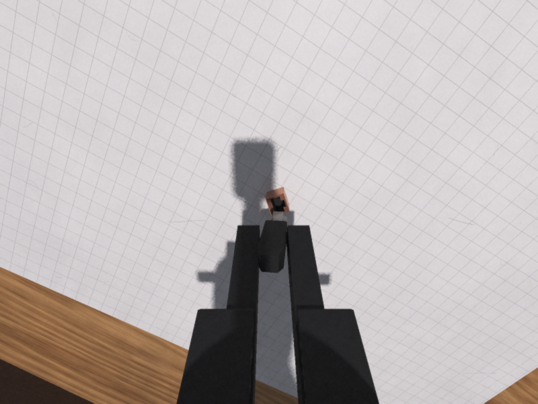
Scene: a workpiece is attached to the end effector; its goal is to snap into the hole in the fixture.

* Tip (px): (278, 219)
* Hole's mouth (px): (277, 205)
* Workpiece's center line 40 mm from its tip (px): (271, 256)
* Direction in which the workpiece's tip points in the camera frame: [0.13, -0.41, 0.90]
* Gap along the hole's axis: 17.4 mm
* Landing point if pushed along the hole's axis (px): (278, 209)
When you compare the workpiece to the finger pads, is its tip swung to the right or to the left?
Right
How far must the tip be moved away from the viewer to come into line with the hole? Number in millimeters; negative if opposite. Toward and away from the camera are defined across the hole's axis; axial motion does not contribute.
-3.4
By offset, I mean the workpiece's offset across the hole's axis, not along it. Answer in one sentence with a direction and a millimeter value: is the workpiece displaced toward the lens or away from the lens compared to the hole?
It is displaced 3.4 mm away from the lens.
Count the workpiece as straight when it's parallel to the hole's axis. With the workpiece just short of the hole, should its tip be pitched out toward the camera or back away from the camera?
Back away from the camera
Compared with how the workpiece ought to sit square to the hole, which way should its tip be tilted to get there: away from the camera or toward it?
Away from the camera
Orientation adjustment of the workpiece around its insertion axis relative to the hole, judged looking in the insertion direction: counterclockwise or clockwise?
counterclockwise
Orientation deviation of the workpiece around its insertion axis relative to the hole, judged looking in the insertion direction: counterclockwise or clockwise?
clockwise
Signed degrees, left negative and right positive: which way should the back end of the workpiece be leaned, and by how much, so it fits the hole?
+5°
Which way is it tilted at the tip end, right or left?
right
